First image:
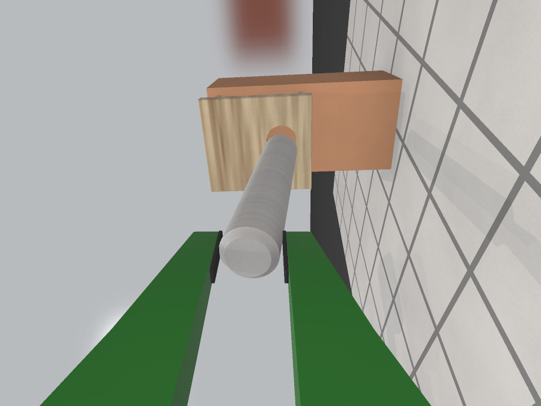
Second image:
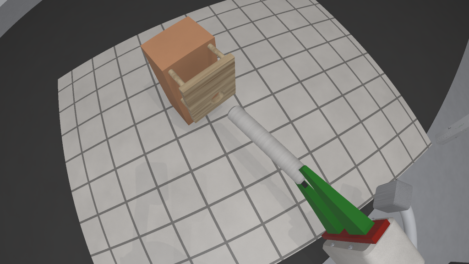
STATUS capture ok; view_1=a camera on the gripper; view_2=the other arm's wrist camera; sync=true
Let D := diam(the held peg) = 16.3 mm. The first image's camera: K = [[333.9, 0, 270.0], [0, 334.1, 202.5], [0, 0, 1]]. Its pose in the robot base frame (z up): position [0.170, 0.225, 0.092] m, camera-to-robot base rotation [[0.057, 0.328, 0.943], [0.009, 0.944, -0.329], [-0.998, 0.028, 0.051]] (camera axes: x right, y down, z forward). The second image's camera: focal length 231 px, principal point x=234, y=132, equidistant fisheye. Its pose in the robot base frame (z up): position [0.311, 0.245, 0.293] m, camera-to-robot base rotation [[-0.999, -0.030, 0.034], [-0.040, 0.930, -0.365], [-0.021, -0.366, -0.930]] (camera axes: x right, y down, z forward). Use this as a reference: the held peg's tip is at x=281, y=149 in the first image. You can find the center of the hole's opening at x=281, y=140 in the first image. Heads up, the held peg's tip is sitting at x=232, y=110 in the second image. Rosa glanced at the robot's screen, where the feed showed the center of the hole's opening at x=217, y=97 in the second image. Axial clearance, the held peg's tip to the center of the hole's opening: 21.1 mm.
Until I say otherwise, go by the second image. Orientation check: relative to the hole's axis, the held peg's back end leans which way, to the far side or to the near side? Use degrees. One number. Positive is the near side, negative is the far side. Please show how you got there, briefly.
If it were straight, the held peg would be seen about 69° from end-on
It's seen about 65° from end-on
Its back end leans 69 - 65 = 4° to the near side, so its tip points to the far side
Final answer: 4

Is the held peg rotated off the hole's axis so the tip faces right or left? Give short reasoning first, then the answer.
Tip at x=232, y=110
50 mm back along its center line: x=269, y=145
If it were straight, that would be at x=268, y=148
The difference has a component of 3.0 px right
At about 1.11 px/mm, that's 3.0 / 1.11 = 2.7 mm
Its back end leans asin(2.7 / 50) = 3° that way, so its tip points left
Final answer: left
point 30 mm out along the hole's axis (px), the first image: x=281, y=159
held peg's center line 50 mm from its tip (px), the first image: x=268, y=189
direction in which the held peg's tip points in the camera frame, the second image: [-0.67, -0.65, 0.36]
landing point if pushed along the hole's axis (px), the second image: x=218, y=96
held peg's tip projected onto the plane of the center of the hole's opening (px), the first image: x=281, y=137
